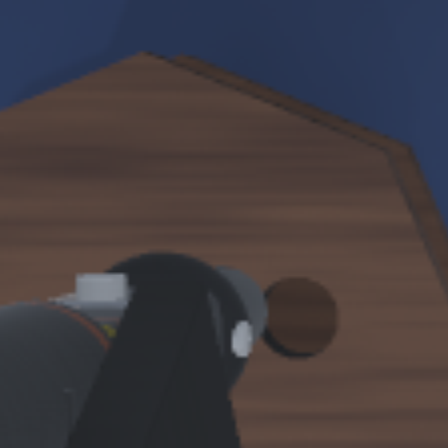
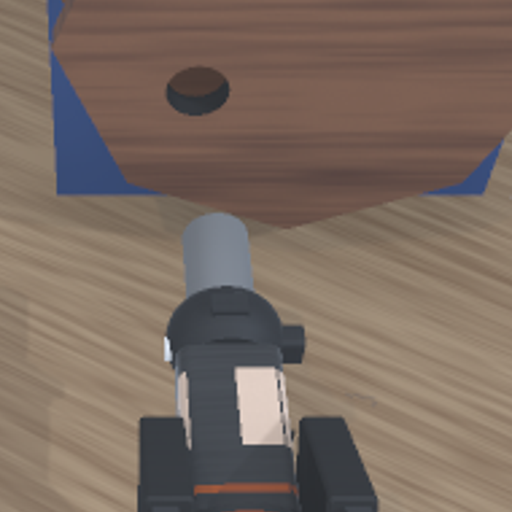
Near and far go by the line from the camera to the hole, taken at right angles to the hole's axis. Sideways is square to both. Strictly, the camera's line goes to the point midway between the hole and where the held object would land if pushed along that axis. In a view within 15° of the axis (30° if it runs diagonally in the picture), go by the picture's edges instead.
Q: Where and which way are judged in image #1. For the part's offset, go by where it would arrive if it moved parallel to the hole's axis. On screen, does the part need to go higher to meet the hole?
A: No

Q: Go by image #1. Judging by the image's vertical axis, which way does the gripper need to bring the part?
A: Down
